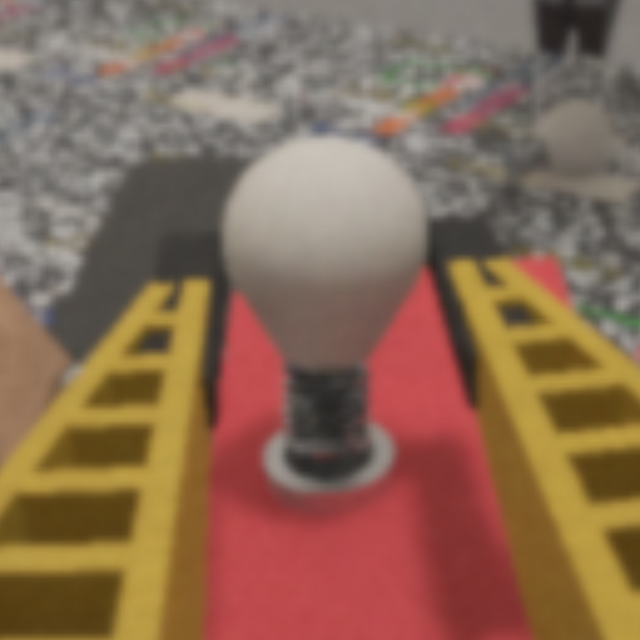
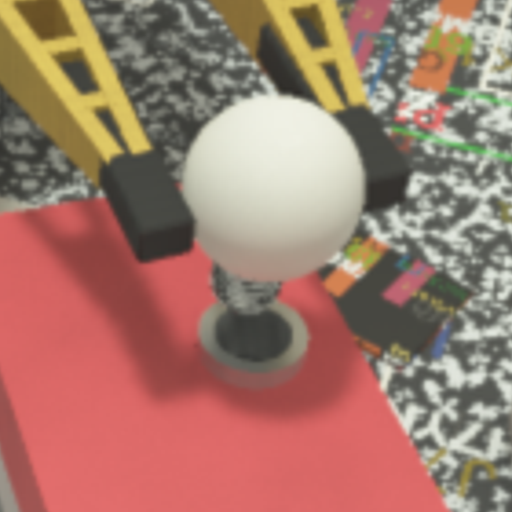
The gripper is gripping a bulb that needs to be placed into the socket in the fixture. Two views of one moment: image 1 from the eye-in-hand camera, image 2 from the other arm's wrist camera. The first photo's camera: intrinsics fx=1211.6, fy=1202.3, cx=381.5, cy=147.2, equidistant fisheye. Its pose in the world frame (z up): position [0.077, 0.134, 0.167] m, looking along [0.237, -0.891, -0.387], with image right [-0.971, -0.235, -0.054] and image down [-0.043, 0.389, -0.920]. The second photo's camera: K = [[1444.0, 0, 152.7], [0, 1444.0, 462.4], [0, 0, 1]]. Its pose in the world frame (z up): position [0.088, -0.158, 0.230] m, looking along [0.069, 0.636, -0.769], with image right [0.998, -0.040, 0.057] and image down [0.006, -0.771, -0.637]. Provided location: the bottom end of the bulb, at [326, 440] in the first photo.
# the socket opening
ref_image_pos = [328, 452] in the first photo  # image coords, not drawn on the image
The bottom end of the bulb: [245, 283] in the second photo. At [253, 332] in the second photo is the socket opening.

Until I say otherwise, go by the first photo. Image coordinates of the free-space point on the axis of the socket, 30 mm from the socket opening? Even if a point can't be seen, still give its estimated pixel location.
[311, 264]
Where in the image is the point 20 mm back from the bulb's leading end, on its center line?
[325, 294]
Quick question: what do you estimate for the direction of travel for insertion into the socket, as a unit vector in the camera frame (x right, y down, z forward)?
[0.05, 0.92, 0.39]
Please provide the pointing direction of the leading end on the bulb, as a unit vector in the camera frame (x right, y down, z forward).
[0.00, 1.00, 0.10]
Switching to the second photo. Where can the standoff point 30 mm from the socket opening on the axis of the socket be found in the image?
[276, 187]
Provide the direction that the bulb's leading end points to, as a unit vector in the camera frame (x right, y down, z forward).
[-0.08, 0.37, 0.92]
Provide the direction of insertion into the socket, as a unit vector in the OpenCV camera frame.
[-0.06, 0.64, 0.77]
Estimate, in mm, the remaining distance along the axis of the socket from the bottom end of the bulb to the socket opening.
6 mm
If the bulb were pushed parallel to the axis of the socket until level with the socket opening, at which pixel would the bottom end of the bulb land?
[241, 310]
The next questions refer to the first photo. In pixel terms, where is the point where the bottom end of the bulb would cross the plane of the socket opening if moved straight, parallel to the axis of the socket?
[330, 476]
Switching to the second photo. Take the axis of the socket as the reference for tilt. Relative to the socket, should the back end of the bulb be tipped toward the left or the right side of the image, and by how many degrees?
Toward the left side, 4 degrees
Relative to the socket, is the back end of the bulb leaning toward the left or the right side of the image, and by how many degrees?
Toward the right side, 4 degrees
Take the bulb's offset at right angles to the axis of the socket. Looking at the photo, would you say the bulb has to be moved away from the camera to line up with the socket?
No
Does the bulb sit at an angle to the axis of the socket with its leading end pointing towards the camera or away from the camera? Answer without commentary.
away
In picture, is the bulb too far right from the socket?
No
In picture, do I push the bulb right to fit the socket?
Yes
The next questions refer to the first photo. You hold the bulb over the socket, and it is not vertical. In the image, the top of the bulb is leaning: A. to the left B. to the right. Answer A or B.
B
